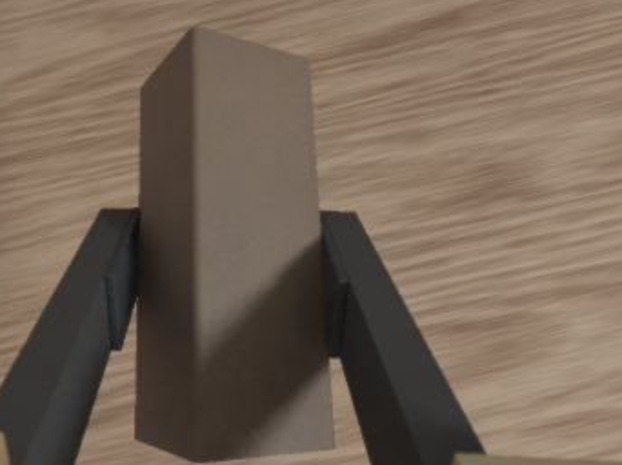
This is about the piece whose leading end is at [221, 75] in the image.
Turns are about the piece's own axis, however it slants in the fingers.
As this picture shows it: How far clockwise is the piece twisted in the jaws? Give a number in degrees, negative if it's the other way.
30

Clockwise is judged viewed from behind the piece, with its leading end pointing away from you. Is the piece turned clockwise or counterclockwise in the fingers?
clockwise

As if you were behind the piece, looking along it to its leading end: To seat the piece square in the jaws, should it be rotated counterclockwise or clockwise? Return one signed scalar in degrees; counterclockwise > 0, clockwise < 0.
30

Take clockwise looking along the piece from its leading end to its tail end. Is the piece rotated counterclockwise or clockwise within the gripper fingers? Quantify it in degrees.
30° counterclockwise
